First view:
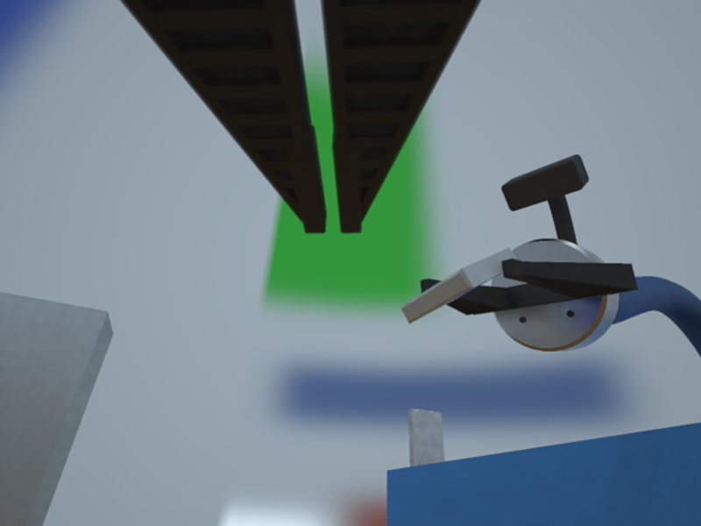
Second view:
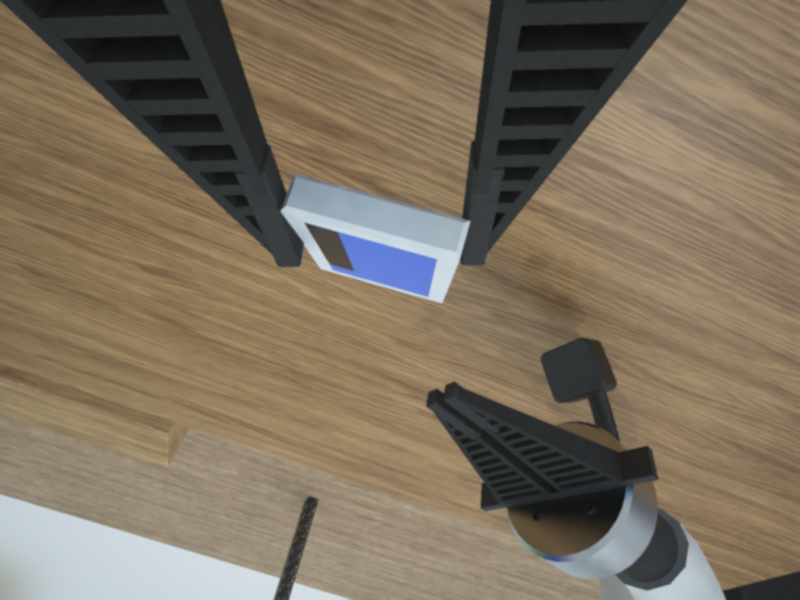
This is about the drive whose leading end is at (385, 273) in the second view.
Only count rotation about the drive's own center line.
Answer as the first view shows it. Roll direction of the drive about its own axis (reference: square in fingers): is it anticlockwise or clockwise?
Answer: anticlockwise
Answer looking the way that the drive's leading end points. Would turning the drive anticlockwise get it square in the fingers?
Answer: yes
